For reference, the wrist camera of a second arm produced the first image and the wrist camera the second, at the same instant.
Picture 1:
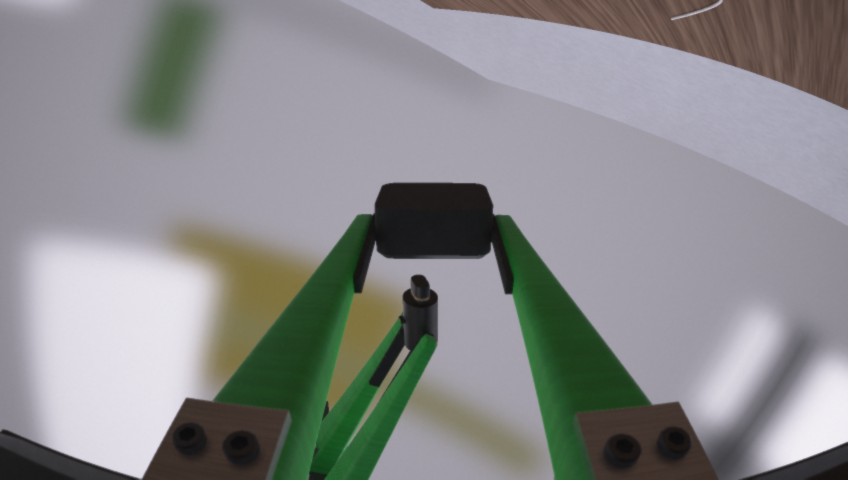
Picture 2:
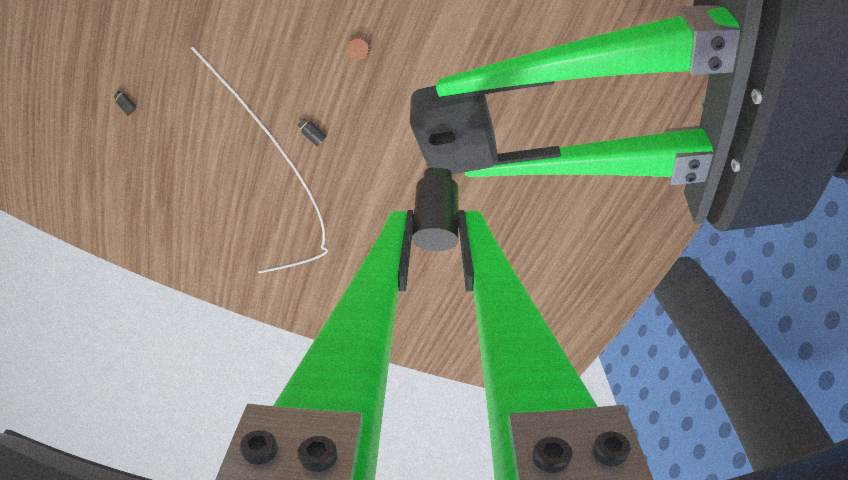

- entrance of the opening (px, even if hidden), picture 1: (419, 238)
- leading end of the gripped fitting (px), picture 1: (420, 280)
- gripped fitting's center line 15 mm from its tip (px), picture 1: (420, 316)
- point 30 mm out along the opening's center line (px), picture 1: (420, 315)
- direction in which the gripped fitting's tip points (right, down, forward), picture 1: [-0.01, -0.90, -0.43]
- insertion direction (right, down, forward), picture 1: [0.00, -0.92, -0.39]
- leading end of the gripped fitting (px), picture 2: (438, 173)
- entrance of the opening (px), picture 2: (442, 138)
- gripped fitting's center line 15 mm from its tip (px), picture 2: (436, 208)
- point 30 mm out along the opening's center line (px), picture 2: (442, 202)
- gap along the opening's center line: 17 mm
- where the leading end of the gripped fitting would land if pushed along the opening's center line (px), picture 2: (437, 139)
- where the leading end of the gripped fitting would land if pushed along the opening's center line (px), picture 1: (419, 236)

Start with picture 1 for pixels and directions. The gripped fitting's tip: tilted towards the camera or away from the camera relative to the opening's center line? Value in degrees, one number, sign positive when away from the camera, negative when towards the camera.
-2

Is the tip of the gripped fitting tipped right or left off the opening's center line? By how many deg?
0 degrees

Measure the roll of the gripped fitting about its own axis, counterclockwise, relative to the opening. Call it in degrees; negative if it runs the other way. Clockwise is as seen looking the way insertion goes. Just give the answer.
-19

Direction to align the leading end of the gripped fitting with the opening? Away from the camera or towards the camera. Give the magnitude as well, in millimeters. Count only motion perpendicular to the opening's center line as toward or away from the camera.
2 mm towards

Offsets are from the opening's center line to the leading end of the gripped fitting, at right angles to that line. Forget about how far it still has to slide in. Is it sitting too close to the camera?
No

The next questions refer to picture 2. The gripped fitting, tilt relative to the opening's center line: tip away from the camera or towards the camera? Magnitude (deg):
1 degree towards

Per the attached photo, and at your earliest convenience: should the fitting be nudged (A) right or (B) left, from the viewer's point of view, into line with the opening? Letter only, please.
A

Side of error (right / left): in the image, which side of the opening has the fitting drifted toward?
Left
